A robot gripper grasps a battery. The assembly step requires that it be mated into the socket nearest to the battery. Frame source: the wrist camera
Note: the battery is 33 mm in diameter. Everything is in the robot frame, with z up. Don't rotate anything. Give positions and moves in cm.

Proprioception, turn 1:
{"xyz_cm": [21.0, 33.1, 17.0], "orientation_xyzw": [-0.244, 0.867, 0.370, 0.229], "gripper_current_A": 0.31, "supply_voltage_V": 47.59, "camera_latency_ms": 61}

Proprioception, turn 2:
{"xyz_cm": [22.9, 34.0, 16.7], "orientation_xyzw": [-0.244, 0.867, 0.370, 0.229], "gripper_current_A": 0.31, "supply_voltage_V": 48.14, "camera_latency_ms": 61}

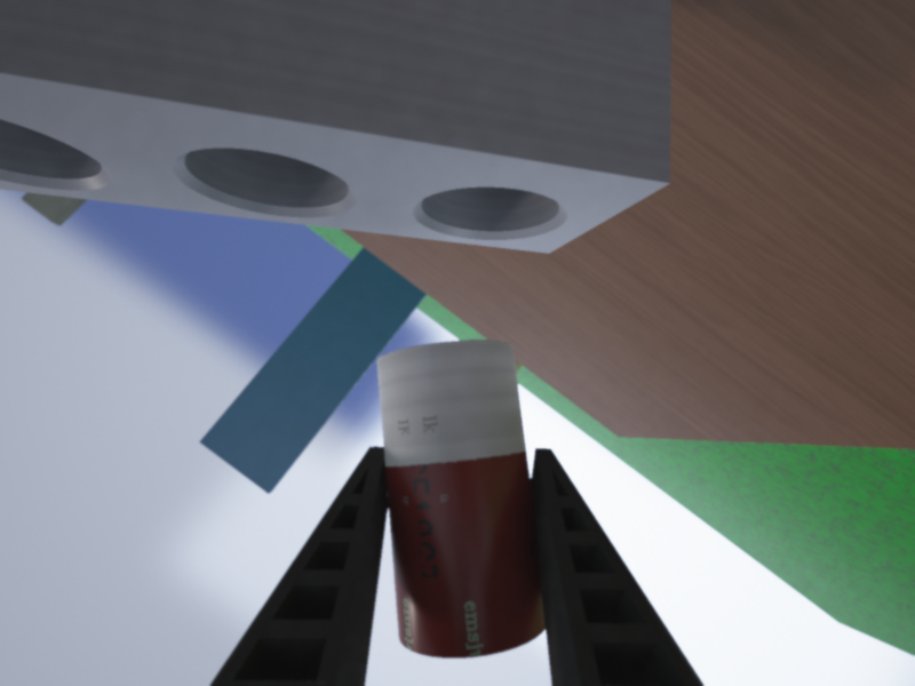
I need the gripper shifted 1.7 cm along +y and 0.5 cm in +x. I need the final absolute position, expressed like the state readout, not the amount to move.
[23.4, 35.7, 16.7]

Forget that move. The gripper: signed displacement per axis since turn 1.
[1.9, 0.9, -0.3]

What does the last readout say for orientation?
[-0.244, 0.867, 0.370, 0.229]
